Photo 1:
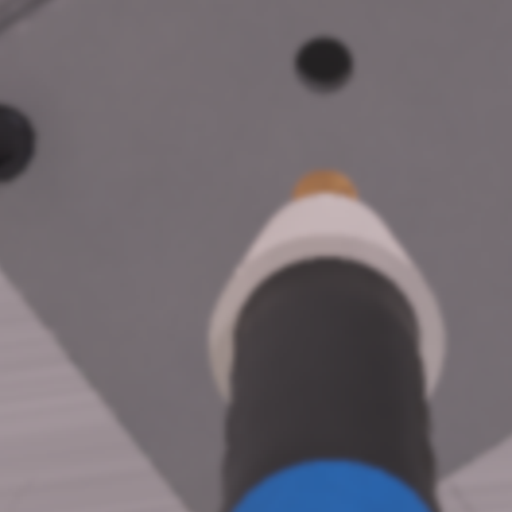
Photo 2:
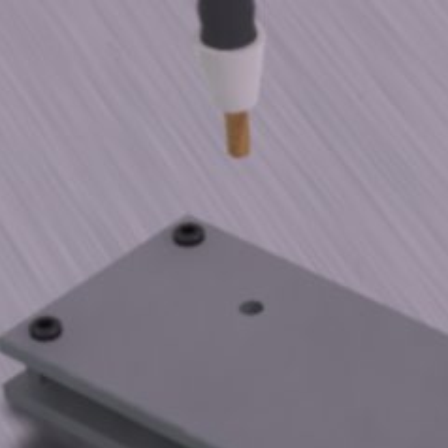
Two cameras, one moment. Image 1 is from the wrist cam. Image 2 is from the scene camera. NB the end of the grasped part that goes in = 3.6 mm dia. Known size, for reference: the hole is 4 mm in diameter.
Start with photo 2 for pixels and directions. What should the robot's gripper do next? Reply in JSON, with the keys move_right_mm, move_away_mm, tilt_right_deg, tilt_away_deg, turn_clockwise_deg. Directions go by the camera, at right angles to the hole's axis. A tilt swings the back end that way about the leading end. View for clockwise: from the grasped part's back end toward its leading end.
{"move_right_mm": -0.1, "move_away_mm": 0.0, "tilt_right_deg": 1, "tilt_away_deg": 0, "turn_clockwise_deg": 0}
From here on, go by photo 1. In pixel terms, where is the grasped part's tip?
[324, 199]
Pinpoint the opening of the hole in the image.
[324, 65]
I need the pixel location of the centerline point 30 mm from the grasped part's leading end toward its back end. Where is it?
[328, 429]
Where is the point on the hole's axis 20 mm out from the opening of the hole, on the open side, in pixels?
[324, 153]
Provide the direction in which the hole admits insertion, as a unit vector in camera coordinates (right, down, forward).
[-0.04, -0.25, 0.97]
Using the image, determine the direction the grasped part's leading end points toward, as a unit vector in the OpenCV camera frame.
[-0.05, -0.26, 0.97]
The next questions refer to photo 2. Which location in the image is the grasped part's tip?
[239, 151]
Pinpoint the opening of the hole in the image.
[251, 307]
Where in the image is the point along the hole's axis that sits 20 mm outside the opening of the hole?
[242, 201]
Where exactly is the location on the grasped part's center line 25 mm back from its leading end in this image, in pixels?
[226, 10]
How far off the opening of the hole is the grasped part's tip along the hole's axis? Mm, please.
29.1 mm
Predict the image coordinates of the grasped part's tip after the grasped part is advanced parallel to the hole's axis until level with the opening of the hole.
[252, 307]
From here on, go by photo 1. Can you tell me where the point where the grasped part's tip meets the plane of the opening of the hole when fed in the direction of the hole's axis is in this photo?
[324, 63]
